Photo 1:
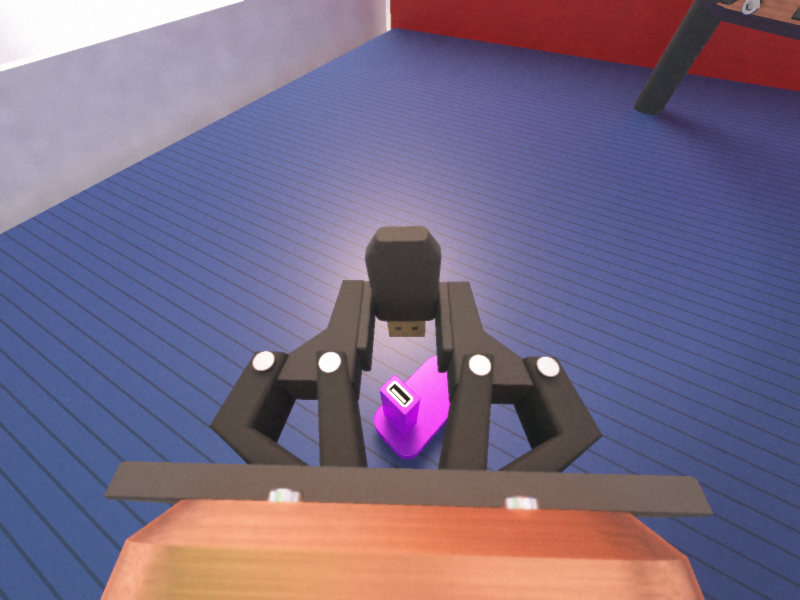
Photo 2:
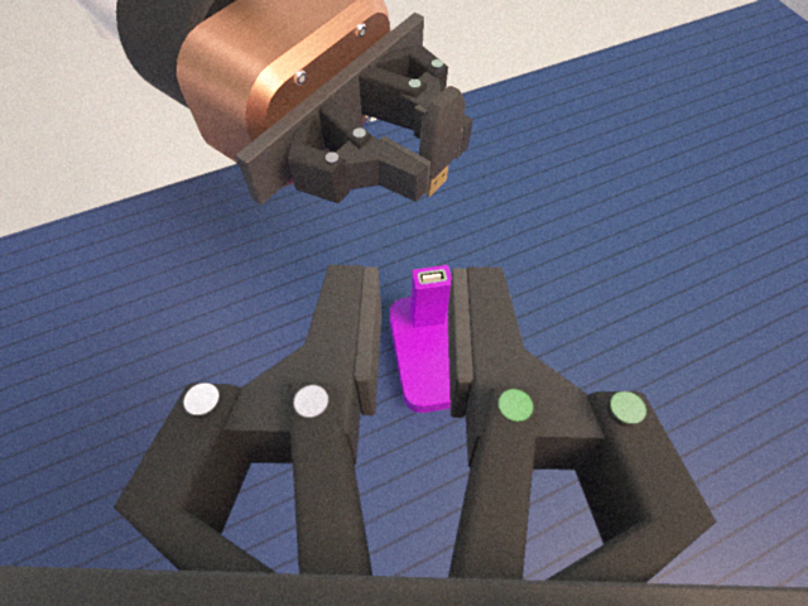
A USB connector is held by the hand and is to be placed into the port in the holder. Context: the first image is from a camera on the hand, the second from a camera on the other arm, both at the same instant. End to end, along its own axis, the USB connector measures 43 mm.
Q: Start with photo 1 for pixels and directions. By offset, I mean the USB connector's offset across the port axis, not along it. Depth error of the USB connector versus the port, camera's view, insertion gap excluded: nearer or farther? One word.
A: nearer

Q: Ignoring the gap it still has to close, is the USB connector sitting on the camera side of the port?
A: Yes

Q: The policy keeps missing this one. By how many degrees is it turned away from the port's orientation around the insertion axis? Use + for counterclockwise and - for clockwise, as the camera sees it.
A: 43°

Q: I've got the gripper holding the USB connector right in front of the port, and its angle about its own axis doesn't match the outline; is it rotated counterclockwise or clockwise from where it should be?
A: It's rotated 43° counterclockwise from where it should be.
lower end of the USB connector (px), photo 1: [407, 331]
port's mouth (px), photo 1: [399, 394]
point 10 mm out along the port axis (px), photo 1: [399, 387]
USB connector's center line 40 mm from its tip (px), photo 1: [402, 243]
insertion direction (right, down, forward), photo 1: [0.01, 0.58, 0.81]
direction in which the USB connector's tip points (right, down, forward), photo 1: [0.05, 0.59, 0.80]
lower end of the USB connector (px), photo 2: [433, 185]
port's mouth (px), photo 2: [432, 276]
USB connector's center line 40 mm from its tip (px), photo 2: [445, 103]
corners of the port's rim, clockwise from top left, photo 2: [420, 274], [442, 271], [444, 278], [421, 282]
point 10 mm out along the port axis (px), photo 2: [433, 266]
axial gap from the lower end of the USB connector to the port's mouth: 72 mm
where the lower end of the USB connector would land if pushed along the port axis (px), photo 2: [424, 277]
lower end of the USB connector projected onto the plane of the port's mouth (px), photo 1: [405, 399]

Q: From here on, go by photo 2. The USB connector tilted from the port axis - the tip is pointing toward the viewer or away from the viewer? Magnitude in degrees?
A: toward, 2°

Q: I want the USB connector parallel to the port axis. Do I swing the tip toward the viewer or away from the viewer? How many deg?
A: away, 2°
